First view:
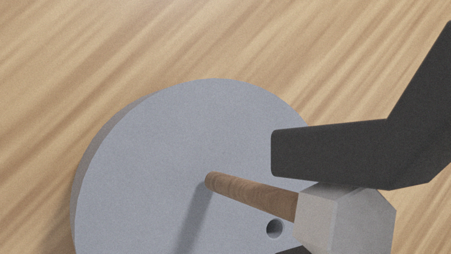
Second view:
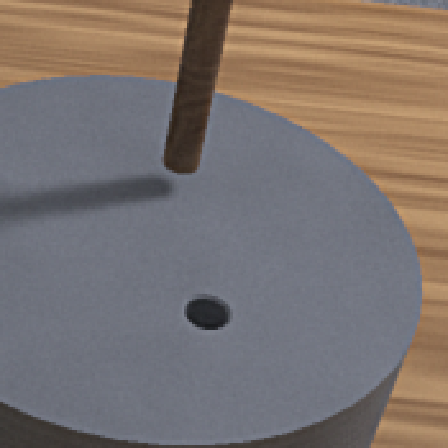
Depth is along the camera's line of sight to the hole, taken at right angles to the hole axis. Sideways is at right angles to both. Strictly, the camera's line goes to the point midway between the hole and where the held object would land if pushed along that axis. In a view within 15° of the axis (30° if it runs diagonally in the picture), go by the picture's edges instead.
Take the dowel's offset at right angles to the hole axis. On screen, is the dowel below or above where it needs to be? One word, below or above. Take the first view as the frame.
above
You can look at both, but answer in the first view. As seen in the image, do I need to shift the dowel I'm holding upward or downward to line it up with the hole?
downward
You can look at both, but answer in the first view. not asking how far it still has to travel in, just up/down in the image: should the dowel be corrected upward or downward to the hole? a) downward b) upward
a
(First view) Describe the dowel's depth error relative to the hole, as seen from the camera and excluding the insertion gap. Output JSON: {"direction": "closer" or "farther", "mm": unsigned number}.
{"direction": "closer", "mm": 33}
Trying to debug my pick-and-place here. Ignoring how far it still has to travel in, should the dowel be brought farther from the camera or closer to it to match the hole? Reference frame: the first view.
Farther
